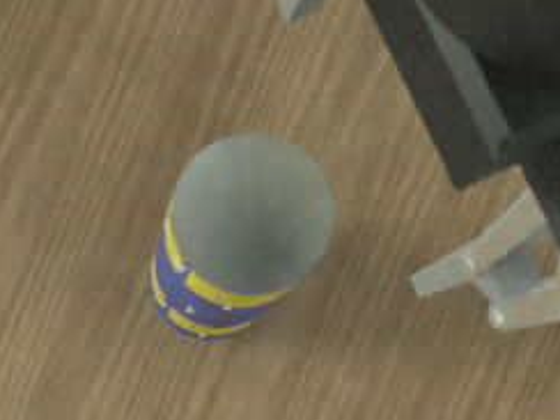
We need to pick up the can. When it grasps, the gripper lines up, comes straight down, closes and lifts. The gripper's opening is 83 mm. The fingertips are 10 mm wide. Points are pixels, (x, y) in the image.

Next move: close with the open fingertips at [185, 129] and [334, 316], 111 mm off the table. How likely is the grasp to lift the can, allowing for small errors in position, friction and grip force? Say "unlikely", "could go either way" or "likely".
likely
